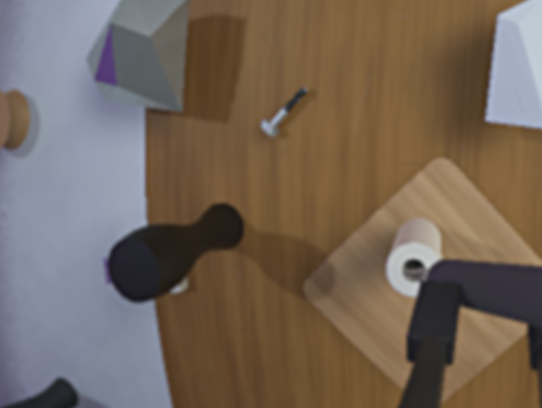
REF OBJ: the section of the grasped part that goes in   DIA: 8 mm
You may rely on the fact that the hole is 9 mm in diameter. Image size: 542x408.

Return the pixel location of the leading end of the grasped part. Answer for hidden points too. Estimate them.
(406, 273)
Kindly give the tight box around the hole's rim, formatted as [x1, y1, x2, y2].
[401, 258, 426, 282]
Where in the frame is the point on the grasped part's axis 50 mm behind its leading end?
(475, 285)
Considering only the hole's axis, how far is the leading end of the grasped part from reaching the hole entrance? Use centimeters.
Unclear at this size: about 0.60 to 2.50 cm. A closer look would help.
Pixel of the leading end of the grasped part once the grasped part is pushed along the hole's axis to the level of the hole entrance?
(408, 263)
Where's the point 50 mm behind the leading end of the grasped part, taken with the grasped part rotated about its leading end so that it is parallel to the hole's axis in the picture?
(395, 329)
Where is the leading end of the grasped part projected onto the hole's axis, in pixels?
(412, 281)
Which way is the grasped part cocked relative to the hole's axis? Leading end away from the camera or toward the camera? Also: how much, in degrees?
away, 16.2°
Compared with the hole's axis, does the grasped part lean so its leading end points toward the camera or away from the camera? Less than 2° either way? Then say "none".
away
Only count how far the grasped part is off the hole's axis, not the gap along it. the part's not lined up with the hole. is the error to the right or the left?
to the left
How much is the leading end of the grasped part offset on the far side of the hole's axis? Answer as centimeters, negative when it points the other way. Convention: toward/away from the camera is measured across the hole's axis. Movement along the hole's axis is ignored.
-0.23
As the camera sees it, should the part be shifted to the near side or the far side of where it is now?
the far side
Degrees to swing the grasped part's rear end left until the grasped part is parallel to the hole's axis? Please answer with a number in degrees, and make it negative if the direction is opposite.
20.4
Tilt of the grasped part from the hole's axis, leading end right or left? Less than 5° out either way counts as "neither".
left
